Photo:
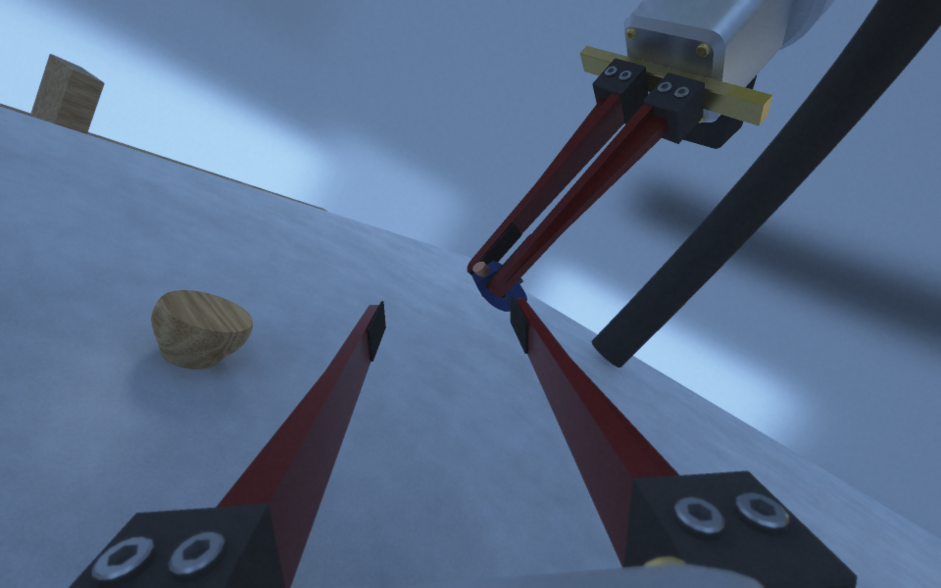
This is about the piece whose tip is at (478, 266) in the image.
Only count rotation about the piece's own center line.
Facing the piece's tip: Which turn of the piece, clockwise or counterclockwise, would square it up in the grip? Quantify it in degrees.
Counterclockwise, 19.1°
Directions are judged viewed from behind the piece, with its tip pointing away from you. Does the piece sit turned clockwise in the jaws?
No
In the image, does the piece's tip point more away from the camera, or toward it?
Toward
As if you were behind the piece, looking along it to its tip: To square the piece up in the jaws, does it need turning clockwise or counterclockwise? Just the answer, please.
Clockwise
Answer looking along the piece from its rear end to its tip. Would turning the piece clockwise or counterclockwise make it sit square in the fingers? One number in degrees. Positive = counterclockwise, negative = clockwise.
-19.1
